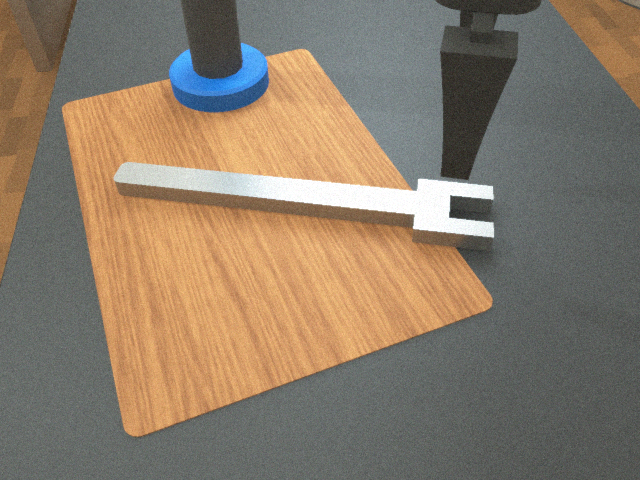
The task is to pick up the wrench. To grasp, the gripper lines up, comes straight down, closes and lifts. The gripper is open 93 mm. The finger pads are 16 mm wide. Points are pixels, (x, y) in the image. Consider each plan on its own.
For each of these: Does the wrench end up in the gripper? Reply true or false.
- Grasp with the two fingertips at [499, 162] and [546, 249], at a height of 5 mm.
false
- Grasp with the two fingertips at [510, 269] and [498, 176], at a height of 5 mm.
false
